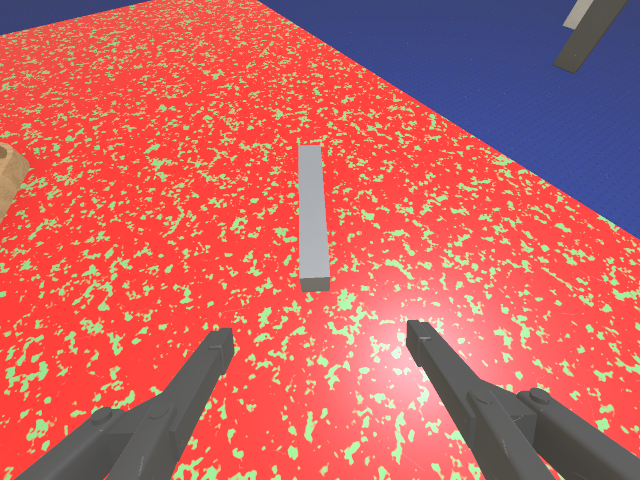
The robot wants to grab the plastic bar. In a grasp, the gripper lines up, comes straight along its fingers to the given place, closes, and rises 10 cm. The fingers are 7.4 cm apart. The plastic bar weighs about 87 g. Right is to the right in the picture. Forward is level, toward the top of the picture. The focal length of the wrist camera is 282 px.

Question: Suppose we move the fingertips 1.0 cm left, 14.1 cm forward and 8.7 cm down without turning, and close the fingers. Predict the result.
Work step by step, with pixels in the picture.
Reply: Open fingertips: (272, 210) and (349, 208)
Their height above the table: 1.0 cm
Way in: clear.
The fingers overlap it by 3.0 cm from their tips.
Width at the pads: 2.2 cm
Once gripped, the pads press on it head-on.
Weight: about 87 g
Center of mass: (312, 210)
The pads can hold that.
Answer: It's held firmly, and lifts cleanly.

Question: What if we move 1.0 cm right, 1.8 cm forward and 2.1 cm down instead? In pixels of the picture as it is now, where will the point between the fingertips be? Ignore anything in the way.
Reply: (338, 311)

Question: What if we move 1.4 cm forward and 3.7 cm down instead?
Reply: (321, 327)
